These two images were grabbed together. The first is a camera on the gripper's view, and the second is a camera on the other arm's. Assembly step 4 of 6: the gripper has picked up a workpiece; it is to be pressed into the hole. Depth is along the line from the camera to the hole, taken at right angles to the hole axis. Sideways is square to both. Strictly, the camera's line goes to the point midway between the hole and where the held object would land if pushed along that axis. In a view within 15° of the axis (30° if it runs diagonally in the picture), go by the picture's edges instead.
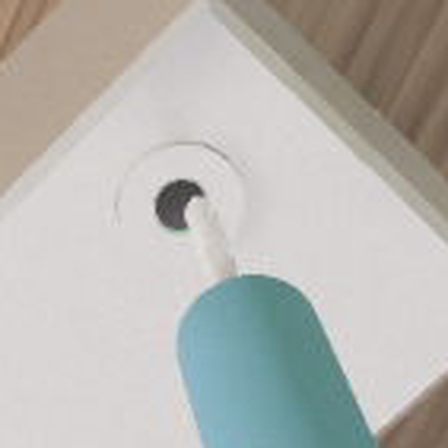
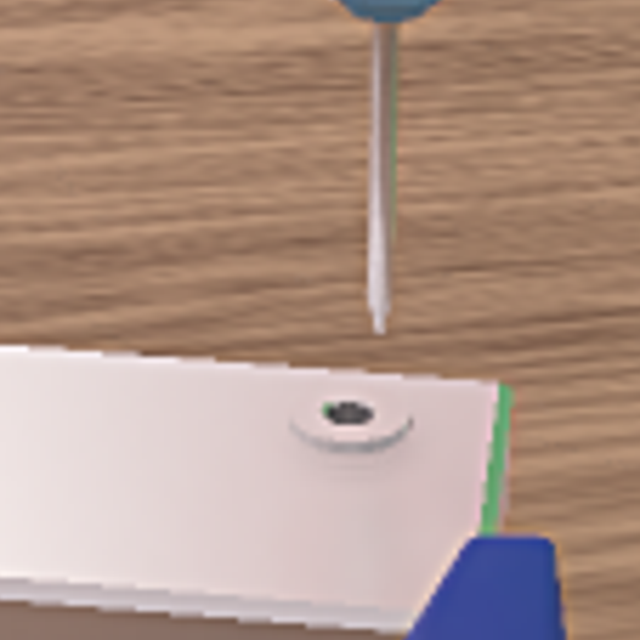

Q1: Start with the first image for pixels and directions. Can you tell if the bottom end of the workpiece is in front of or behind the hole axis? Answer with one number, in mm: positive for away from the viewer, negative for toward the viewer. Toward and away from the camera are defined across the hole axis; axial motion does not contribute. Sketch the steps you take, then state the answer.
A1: The first image: tip at [194, 198], hole at [181, 206]
The second image: tip at [379, 333], hole at [349, 411]
Let g be the gap along the axis, d the offset away from the first image's camera, and s the offset to the right in the first image
s ≈ 1.2 mm
In the first image it looks -0.3 mm out along the axis: 0.34 g + 0.94 d - 0.01 s = -0.3
In the second image it looks 7.1 mm out along the axis: 0.88 g - 0.41 d - 0.26 s = 7.1
Solving: g = 7.1 mm, d = -2.9 mm
So: -2.9
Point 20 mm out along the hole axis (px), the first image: [210, 288]
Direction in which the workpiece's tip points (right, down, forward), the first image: [0.00, -0.48, 0.88]
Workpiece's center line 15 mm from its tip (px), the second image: [382, 178]
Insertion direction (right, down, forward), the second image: [-0.04, 0.84, 0.54]
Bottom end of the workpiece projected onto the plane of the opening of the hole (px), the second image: [377, 402]
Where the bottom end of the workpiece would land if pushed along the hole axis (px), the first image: [184, 171]
